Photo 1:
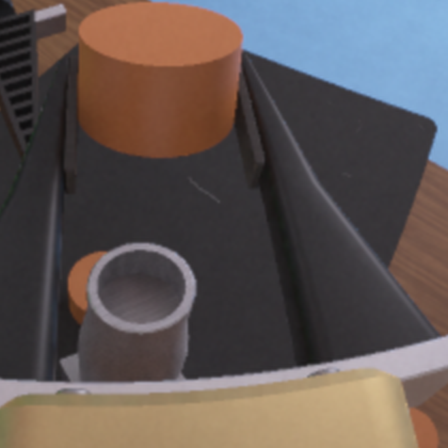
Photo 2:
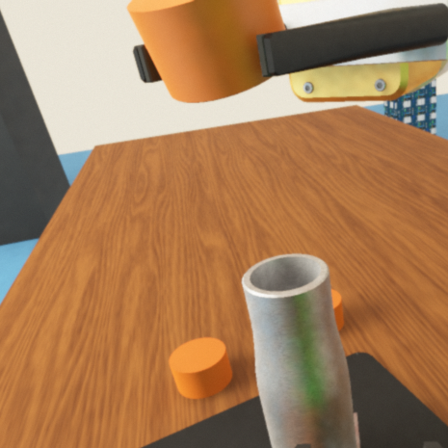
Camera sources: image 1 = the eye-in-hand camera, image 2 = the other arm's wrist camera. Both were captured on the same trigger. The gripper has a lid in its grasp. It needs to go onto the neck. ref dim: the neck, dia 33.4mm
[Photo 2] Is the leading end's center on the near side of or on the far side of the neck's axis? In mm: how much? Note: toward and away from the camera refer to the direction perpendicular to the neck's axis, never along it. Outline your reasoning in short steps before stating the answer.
Photo 2: leading end at (230, 71), neck at (285, 272)
Photo 1: leading end at (155, 115), neck at (141, 285)
Let g be the gap along the axis, d the offset away from photo 2's camera, and s the offset to the right in photo 2
s ≈ -5.7 mm
In photo 2 it looks 59.7 mm out along the axis: 0.89 g + 0.46 d + 0.01 s = 59.7
In photo 1 it looks 41.1 mm out along the axis: 0.45 g - 0.64 d - 0.62 s = 41.1
Solving: g = 71.5 mm, d = -8.4 mm
Answer: near side, 8.4 mm
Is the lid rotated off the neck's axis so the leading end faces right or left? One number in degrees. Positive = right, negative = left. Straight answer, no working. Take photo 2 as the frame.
11
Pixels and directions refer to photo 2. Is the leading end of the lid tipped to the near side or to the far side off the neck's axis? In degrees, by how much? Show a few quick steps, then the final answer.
If it were straight, the lid would be seen about 86° from end-on
It's seen about 72° from end-on
Its rear end leans 86 - 72 = 14° to the near side, so its leading end points to the far side
Answer: far side, 14°
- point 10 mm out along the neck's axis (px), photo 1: (143, 271)
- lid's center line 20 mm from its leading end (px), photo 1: (160, 40)
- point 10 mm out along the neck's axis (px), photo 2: (281, 249)
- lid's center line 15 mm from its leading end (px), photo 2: (208, 14)
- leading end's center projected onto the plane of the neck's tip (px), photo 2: (272, 285)
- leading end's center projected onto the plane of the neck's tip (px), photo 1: (140, 259)
